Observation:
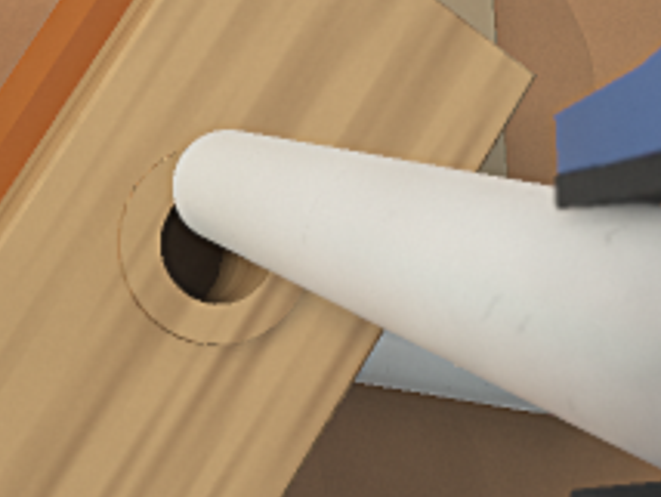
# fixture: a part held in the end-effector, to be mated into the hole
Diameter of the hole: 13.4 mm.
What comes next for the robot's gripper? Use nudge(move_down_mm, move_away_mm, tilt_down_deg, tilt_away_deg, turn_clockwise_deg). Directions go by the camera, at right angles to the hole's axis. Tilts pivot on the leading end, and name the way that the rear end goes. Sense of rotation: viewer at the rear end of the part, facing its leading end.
nudge(5.9, -2.4, -8, 7, 0)
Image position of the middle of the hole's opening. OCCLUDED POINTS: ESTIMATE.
(218, 244)
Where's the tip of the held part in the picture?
(227, 186)
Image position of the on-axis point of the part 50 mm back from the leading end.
(364, 232)
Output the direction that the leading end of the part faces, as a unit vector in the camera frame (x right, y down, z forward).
[-0.23, -0.17, 0.96]
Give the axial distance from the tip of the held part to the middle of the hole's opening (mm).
1 mm
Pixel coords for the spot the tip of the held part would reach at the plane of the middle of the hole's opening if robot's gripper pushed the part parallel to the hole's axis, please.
(224, 187)
